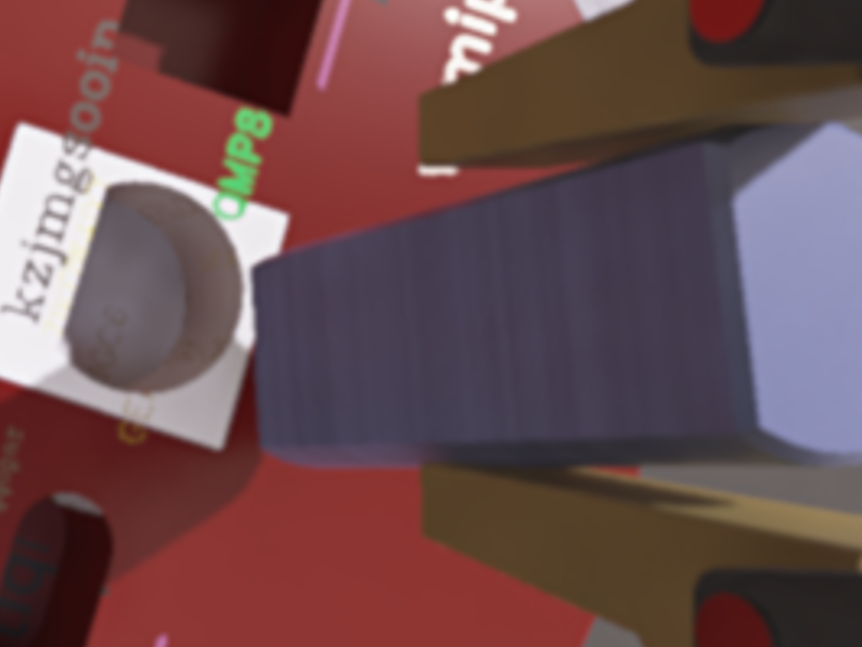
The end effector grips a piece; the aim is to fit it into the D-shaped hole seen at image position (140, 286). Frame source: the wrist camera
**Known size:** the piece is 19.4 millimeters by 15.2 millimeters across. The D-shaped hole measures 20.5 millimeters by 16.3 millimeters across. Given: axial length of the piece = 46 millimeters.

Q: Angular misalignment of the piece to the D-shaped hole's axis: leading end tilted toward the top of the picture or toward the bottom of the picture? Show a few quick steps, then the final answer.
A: Leading end at (308, 357)
30 mm back along its center line: (581, 319)
If it were straight, that would be at (558, 348)
The difference has a component of 26.8 px toward the top of the picture
At about 15.27 px/mm, that's 26.8 / 15.27 = 1.8 mm
Its back end leans asin(1.8 / 30) = 3° that way, so its leading end points toward the bottom of the picture
Answer: down
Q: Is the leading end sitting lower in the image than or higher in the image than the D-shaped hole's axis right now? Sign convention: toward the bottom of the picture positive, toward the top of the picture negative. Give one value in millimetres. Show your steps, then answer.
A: Leading end at (308, 357), D-shaped hole at (140, 286)
Gap along the axis ≈ 8.4 mm
Pushed straight in, it lands at (260, 359)
Its miss has a component of 84.6 px toward the bottom of the picture
Scale that way ≈ 10.56 px/mm
Offset = 84.6 / 10.56 = 8.0 mm
Answer: 8.0
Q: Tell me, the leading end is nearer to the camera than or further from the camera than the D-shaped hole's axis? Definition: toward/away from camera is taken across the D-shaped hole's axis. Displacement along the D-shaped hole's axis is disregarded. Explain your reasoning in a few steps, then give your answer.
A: Leading end at (308, 357), D-shaped hole at (140, 286)
Gap along the axis ≈ 8.4 mm
Pushed straight in, it lands at (260, 359)
Its miss has a component of 109.2 px further from the camera
Scale that way ≈ 10.18 px/mm
Offset = 109.2 / 10.18 = 10.7 mm
Answer: further
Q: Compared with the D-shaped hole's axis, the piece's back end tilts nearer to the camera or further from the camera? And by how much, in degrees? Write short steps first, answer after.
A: If it were straight, the piece would be seen about 30° from end-on
It's seen about 33° from end-on
Its back end leans 33 - 30 = 3° further from the camera, so its leading end points nearer to the camera
Answer: further, 3°
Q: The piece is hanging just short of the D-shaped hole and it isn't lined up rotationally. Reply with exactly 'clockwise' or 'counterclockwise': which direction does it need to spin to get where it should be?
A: clockwise
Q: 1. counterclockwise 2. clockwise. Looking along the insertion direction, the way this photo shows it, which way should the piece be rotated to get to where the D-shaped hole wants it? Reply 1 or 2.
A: 2
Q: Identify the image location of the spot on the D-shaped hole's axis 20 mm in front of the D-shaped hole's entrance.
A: (246, 267)
